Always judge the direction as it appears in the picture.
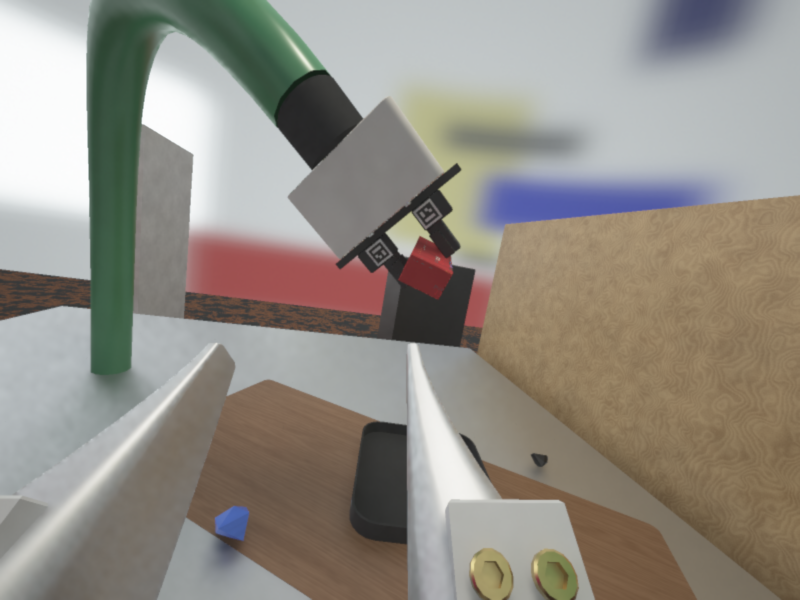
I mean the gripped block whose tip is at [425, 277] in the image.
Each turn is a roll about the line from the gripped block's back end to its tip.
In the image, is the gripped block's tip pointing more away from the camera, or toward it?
toward

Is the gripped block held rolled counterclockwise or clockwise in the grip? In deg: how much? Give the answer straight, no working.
counterclockwise, 26.3°
